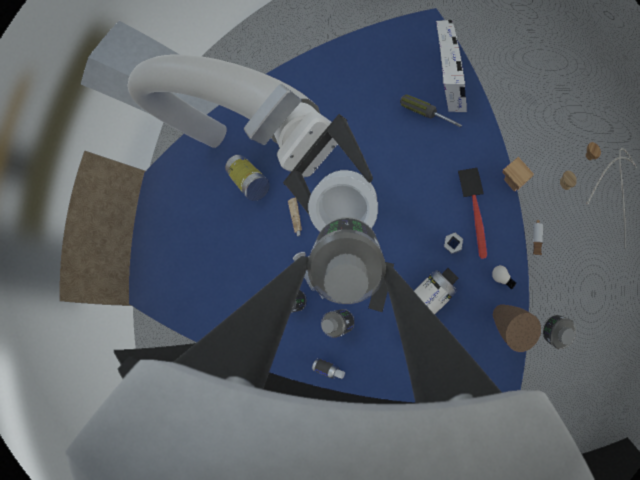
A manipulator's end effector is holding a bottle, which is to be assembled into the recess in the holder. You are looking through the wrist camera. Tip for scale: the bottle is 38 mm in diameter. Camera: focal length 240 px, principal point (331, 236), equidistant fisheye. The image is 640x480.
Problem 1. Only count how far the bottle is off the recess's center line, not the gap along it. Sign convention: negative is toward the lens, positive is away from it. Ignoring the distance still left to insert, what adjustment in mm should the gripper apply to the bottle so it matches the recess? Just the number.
-3

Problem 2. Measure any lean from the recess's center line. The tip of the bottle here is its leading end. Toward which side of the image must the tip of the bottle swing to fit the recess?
Right

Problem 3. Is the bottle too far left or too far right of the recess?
right

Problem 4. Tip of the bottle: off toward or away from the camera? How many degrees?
Away, 11°

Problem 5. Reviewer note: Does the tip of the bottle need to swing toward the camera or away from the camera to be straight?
The tip needs to swing 11° toward the camera.

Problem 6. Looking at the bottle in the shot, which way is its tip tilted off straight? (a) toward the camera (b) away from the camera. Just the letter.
b
